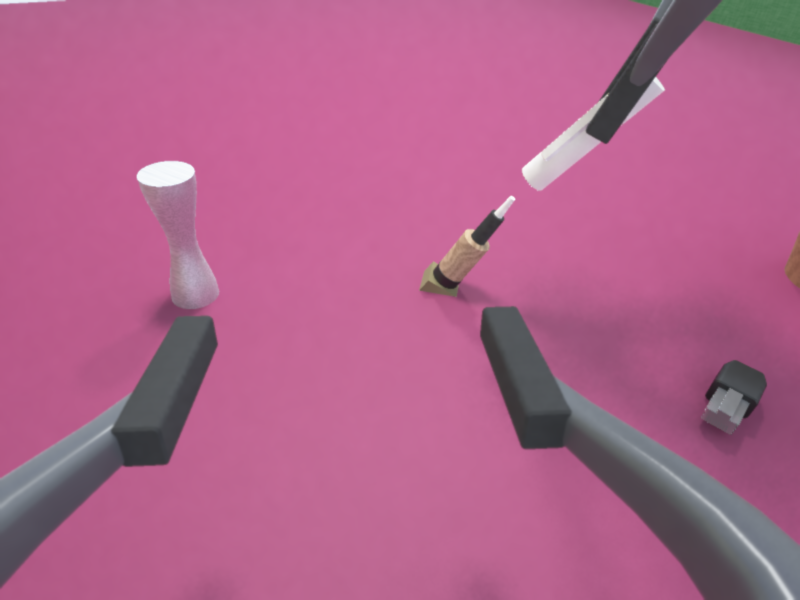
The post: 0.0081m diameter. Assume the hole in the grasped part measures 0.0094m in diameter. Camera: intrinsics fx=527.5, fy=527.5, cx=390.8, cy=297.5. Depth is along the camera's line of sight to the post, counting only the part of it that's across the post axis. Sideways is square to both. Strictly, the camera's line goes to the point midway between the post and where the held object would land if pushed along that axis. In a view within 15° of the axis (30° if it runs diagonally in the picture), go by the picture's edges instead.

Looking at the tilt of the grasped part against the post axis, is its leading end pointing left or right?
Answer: Left
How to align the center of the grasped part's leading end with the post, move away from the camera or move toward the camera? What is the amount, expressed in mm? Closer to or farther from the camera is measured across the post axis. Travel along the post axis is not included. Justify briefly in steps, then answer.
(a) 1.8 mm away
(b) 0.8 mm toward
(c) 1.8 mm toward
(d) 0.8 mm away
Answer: Leading end at [531, 179], post at [512, 198]
Gap along the axis ≈ 12.6 mm
Pushed straight on, it lands at [513, 201]
Its miss has a component of 1.7 px toward the camera
Scale that way ≈ 0.92 px/mm
Offset = 1.7 / 0.92 = 1.8 mm
Answer: a
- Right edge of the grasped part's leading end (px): [541, 190]
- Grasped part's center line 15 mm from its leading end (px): [560, 155]
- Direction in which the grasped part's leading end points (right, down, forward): [-0.60, 0.50, 0.63]
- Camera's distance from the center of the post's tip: 24.4 cm
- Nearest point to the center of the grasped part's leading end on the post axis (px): [530, 176]
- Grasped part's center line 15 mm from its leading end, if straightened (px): [555, 151]
